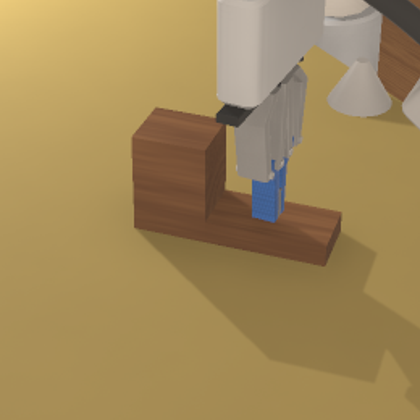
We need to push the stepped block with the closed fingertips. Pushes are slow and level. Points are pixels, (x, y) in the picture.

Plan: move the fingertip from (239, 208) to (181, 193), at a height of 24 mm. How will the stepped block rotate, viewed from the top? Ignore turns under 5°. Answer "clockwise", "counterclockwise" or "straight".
clockwise
